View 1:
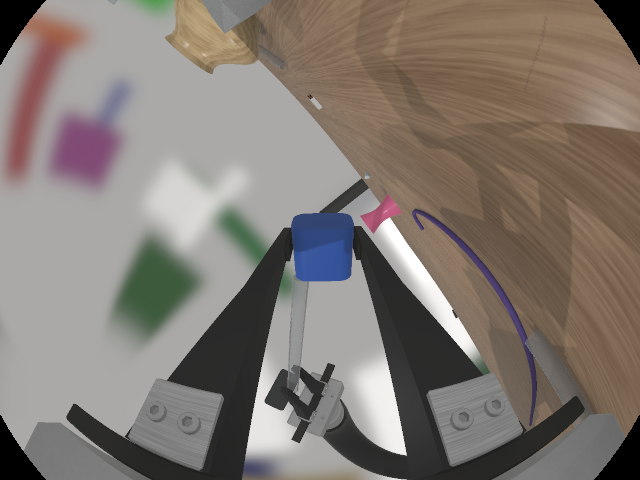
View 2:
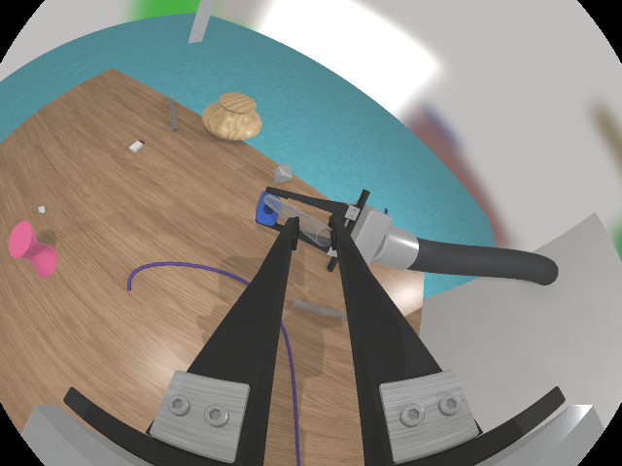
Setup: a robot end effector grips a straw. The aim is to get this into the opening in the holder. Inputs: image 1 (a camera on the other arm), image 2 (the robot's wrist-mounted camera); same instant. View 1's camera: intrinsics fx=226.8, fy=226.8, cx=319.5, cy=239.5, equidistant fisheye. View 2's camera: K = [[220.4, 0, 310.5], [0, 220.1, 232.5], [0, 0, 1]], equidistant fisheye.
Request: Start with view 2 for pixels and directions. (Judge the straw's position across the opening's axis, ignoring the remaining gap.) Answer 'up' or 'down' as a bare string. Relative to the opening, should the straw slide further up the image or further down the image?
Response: down
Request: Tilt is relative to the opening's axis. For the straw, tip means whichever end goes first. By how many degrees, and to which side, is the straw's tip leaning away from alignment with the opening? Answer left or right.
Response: 10 degrees, left
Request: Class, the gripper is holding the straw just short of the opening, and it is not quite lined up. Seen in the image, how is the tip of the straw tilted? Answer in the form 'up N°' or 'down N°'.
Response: down 4°
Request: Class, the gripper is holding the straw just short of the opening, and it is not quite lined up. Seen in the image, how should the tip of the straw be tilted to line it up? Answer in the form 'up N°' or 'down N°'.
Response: up 4°
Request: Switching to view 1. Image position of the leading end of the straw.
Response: (301, 277)
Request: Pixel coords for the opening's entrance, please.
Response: (319, 269)
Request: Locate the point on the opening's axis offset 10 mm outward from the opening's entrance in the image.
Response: (320, 282)
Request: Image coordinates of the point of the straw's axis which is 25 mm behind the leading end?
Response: (298, 308)
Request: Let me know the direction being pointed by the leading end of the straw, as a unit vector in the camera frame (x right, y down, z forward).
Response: [0.11, -0.94, -0.32]
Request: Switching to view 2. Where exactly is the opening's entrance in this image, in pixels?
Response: (268, 209)
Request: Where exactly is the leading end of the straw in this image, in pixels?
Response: (268, 199)
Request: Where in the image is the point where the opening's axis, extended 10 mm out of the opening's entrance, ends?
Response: (269, 211)
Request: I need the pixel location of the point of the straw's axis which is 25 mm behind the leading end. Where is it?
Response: (274, 203)
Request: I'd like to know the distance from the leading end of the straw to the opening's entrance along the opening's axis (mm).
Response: 10
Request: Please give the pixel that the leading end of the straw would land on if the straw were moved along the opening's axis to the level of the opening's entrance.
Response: (268, 197)
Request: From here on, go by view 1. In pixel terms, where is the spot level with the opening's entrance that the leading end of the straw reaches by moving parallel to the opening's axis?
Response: (300, 265)
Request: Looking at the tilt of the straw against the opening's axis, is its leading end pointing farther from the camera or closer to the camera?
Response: Farther
